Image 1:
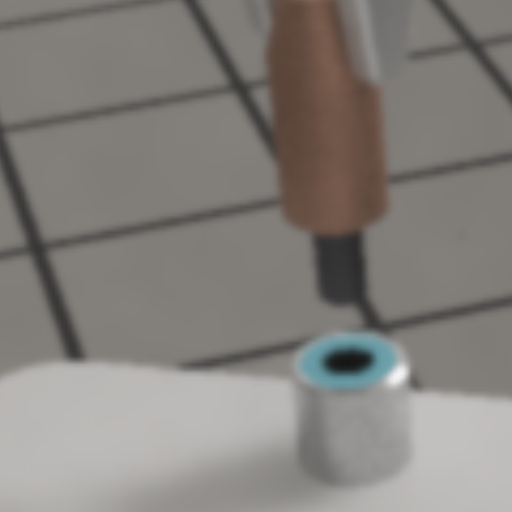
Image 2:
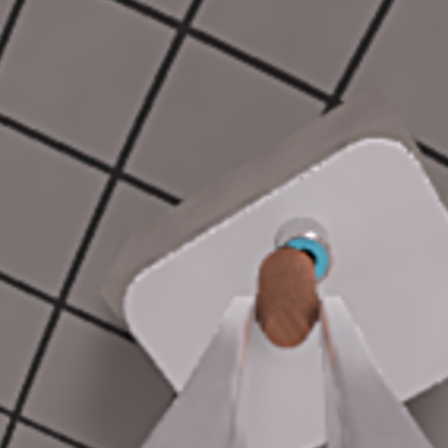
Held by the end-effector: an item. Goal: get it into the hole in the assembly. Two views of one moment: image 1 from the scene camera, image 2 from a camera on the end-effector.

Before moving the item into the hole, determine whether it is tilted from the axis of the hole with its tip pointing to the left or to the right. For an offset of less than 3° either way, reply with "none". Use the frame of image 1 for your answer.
none
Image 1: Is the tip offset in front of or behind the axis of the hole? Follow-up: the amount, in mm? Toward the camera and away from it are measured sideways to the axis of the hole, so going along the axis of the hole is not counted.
behind, 4.6 mm
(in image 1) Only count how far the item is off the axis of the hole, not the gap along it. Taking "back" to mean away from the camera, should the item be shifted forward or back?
forward
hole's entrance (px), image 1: [348, 361]
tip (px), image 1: [343, 297]
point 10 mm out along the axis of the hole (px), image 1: [341, 280]
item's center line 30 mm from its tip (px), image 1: [320, 38]
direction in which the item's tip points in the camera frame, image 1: [0.05, 0.81, 0.58]
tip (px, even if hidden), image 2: [287, 256]
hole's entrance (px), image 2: [303, 261]
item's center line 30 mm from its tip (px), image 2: [287, 315]
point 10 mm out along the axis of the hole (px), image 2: [304, 278]
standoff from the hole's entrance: 5.1 mm
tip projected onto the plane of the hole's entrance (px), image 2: [287, 247]
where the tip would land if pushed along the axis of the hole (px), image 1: [346, 338]
